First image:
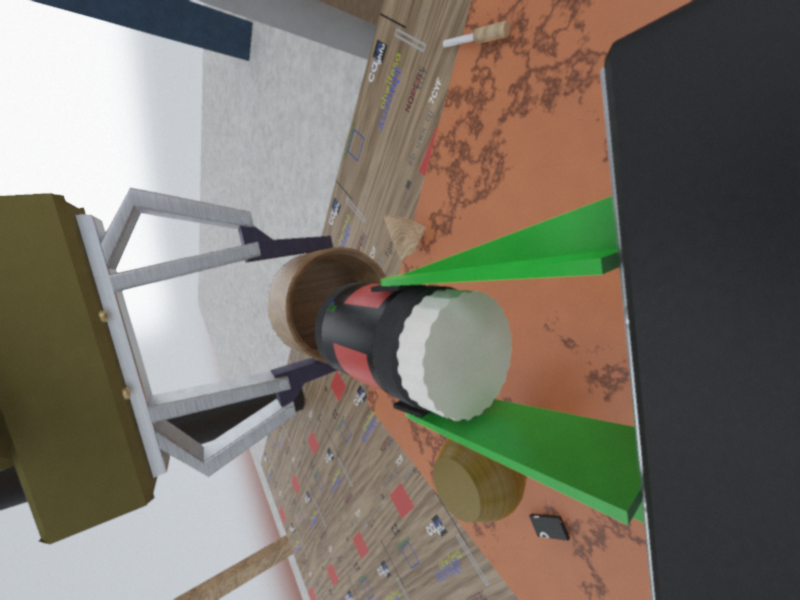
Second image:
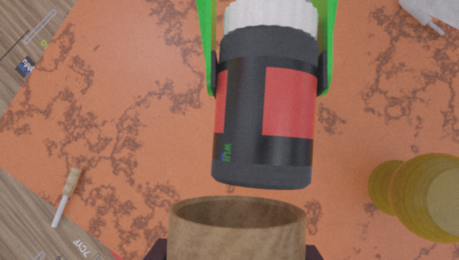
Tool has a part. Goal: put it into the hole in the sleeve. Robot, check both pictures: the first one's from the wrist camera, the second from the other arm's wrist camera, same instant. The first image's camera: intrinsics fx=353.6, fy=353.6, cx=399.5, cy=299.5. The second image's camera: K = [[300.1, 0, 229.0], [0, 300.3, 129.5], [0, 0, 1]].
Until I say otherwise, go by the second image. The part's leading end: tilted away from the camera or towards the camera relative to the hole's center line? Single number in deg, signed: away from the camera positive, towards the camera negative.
-1
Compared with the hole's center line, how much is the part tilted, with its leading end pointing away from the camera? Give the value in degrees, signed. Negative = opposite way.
-1
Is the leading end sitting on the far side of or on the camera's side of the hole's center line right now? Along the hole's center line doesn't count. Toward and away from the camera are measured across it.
Camera's side
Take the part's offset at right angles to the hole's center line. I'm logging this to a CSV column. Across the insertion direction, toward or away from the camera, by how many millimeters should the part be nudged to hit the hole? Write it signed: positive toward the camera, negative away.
-2
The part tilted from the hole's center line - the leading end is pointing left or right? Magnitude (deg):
2° left
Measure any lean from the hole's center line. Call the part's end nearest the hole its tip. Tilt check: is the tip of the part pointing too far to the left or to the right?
left
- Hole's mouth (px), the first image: [344, 306]
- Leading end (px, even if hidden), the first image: [355, 327]
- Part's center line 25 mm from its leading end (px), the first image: [384, 334]
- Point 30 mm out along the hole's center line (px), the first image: [374, 308]
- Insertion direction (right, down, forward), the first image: [-0.58, -0.03, 0.82]
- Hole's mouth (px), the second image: [236, 208]
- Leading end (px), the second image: [259, 182]
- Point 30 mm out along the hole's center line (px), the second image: [239, 141]
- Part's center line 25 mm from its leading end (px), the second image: [263, 125]
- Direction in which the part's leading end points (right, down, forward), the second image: [-0.07, 1.00, -0.04]
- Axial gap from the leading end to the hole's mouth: 12 mm
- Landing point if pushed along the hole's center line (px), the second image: [258, 210]
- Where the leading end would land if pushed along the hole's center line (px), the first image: [344, 325]
